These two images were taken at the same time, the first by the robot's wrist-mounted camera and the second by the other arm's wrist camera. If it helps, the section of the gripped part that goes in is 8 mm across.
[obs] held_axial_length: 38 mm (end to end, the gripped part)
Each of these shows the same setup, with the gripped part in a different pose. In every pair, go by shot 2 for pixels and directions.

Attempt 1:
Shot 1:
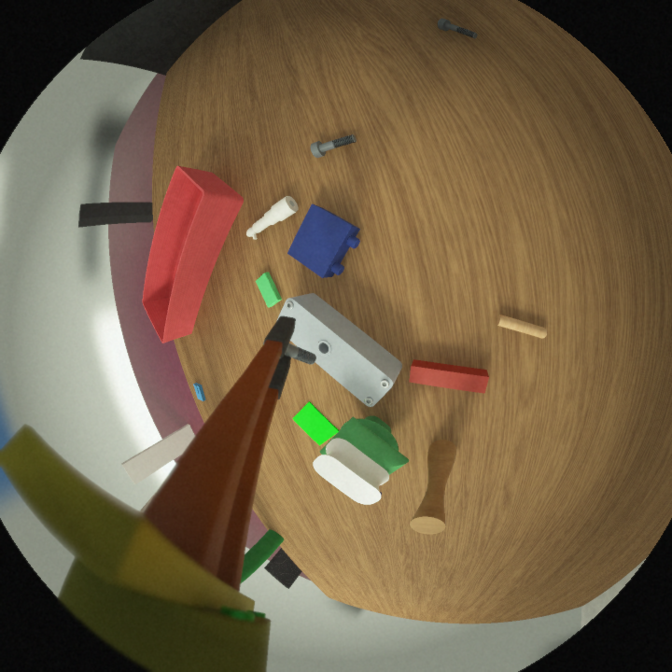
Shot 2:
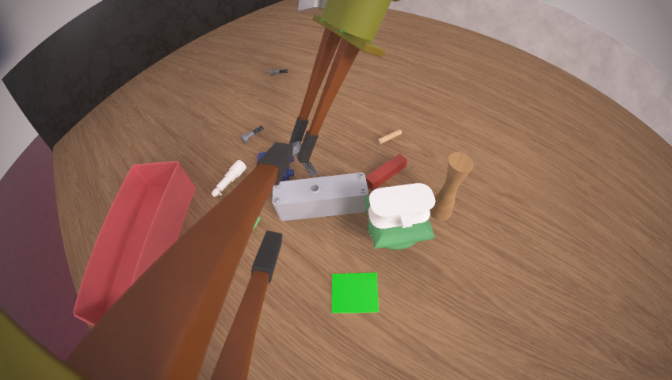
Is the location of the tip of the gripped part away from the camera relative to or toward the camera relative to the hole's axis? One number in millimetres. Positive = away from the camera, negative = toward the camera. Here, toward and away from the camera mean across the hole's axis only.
0.9
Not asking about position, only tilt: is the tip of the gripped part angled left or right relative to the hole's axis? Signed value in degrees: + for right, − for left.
22.8
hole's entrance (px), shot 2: [314, 188]
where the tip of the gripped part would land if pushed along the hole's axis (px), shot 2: [316, 186]

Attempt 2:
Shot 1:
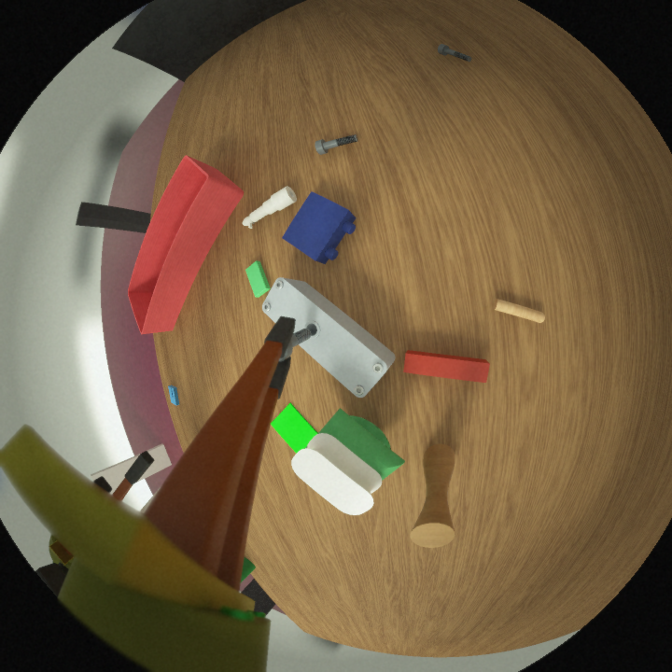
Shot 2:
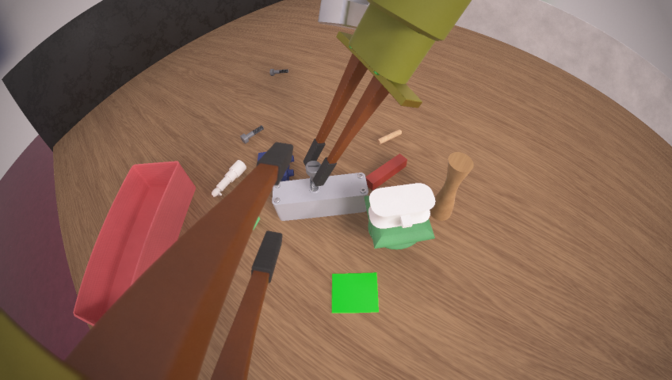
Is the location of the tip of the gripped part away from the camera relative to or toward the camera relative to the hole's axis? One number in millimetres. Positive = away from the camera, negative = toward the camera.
-3.1
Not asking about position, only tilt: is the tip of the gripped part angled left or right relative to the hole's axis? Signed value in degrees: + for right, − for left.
-5.7
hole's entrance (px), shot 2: [314, 188]
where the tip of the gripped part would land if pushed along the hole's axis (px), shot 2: [314, 190]
